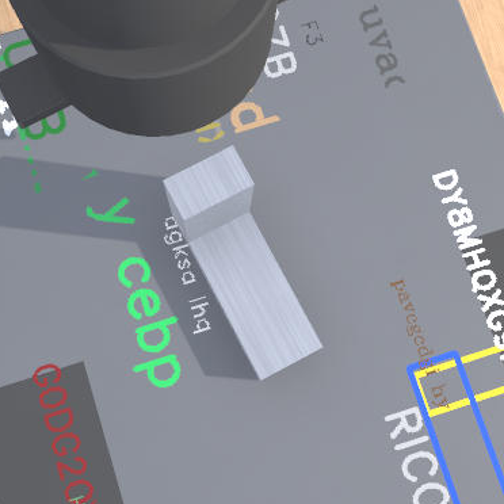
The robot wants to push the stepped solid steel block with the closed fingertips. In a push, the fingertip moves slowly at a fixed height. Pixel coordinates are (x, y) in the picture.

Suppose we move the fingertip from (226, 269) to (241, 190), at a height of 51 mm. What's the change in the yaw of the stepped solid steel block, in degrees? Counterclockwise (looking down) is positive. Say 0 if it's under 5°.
0
